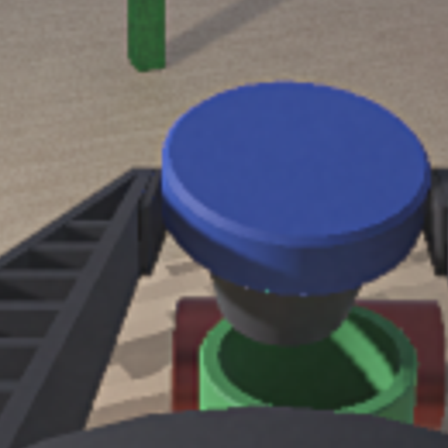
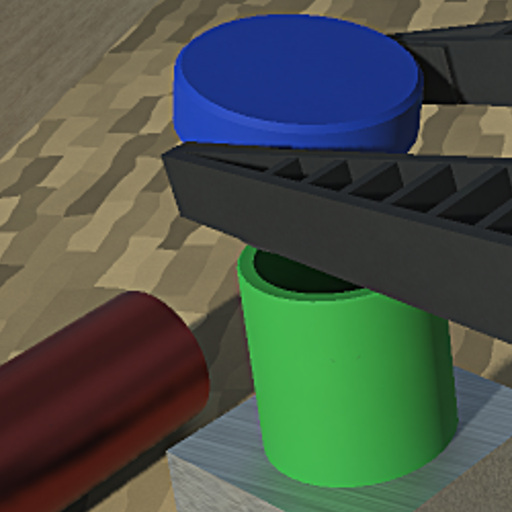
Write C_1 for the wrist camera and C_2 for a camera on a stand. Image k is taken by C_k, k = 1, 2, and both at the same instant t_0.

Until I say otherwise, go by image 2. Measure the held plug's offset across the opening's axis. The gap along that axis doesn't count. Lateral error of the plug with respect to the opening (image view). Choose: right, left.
Left
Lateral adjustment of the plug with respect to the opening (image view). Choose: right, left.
Right
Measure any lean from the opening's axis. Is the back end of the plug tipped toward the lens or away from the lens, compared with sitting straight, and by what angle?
Toward the lens, 7°
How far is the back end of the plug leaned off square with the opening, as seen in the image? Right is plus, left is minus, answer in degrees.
10°
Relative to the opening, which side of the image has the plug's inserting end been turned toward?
Left
